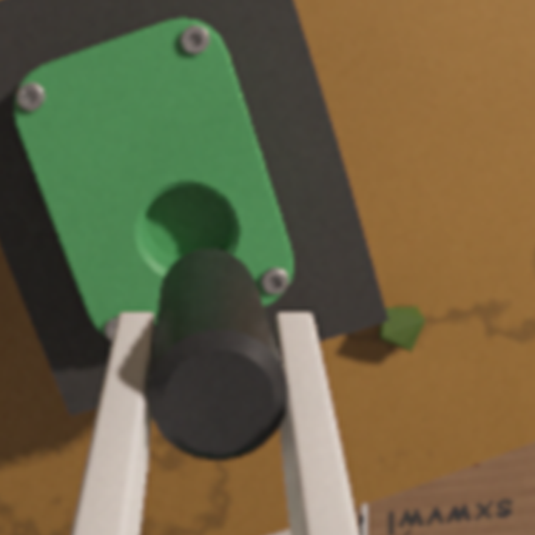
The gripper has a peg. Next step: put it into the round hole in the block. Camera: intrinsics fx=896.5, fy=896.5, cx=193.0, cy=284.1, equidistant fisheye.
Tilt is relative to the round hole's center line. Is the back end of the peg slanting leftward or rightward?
It slants rightward.
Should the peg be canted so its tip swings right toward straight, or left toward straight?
Right
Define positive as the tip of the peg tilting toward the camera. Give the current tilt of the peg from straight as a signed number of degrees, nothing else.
-4.8
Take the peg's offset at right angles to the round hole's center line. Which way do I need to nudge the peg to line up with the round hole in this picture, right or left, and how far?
Left, 5.0 mm
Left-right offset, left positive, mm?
-5.0 mm
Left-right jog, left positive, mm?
5.0 mm
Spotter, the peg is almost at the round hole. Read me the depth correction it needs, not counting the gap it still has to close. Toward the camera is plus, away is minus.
+2.3 mm
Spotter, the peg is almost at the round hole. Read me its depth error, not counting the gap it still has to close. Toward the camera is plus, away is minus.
-2.3 mm
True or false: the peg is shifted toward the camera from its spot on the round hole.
False
